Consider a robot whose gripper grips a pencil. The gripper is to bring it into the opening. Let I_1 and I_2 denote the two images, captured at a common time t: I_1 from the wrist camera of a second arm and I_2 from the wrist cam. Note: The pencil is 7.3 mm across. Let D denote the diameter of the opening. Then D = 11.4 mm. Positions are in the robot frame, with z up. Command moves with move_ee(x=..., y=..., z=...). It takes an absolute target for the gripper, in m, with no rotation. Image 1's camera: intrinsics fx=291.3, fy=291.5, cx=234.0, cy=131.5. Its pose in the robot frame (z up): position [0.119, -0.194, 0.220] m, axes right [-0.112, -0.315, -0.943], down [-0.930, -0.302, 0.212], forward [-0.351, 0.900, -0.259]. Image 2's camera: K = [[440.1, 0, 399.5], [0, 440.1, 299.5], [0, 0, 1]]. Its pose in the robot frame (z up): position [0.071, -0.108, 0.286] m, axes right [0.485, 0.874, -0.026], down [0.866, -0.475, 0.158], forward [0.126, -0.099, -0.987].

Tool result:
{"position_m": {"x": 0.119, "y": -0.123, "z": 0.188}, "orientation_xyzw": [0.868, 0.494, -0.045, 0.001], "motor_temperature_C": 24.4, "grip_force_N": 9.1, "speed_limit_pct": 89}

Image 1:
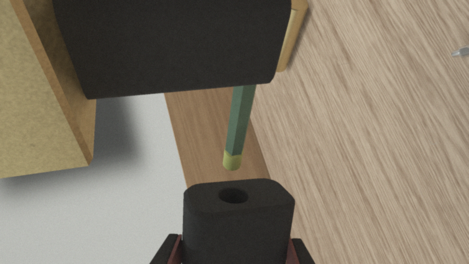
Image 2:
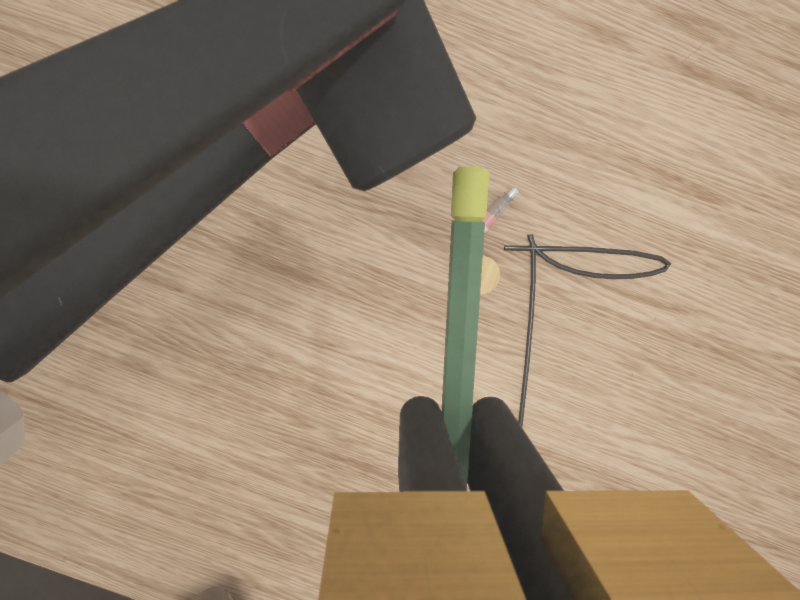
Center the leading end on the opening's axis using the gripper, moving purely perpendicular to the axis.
move_ee(x=0.119, y=-0.134, z=0.190)
